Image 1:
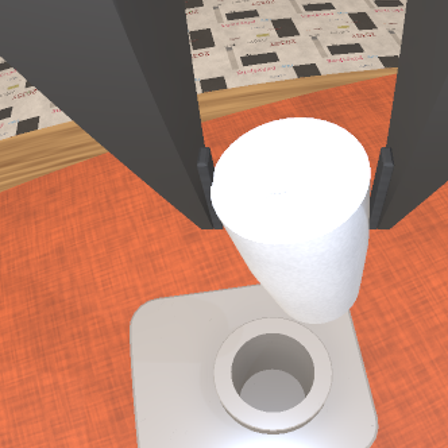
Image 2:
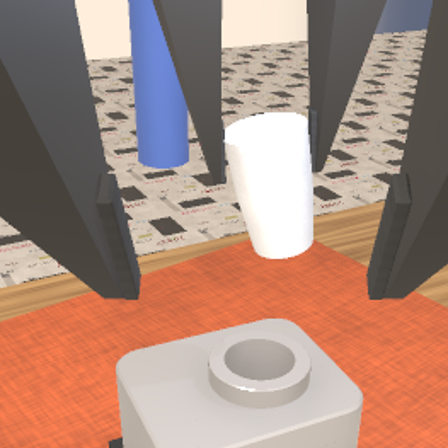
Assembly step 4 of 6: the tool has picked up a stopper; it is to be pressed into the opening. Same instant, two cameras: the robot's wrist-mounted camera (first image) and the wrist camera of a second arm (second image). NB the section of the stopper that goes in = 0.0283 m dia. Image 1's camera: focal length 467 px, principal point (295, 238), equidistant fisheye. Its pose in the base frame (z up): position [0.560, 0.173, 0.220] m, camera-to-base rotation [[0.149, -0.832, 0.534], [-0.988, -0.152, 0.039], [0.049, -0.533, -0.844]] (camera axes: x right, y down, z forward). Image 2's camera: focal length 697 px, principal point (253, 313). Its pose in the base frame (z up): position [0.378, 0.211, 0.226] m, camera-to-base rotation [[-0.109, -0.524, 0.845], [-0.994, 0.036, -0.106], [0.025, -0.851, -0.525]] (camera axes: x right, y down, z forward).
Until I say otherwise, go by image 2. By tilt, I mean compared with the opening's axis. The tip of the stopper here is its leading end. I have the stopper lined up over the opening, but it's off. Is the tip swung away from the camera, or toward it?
Away from the camera.

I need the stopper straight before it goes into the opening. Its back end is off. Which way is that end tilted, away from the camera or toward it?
Toward the camera.
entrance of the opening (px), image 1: (272, 371)
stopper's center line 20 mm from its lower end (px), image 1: (307, 245)
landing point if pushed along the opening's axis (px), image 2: (278, 339)
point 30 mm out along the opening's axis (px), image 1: (273, 342)
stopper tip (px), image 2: (283, 243)
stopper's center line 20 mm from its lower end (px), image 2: (275, 196)

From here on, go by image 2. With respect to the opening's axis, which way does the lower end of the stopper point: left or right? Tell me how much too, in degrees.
11° right

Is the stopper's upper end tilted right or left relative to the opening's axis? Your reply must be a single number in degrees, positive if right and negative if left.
-11
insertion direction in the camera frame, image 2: [-0.03, 0.85, 0.52]
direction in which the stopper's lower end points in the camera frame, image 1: [0.15, 0.52, 0.84]
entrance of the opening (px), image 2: (259, 358)

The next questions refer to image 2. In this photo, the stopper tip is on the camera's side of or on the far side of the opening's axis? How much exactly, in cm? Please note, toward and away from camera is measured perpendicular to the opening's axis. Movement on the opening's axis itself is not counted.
1.5 cm to the far side

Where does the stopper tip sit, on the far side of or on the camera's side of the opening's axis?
far side
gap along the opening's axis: 4.4 cm
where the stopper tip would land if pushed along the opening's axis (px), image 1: (305, 340)
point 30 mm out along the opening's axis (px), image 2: (262, 293)
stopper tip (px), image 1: (316, 283)

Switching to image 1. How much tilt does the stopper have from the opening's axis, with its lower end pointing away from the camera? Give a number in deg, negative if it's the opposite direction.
+2

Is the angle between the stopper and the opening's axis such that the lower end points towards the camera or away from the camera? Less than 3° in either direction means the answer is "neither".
neither
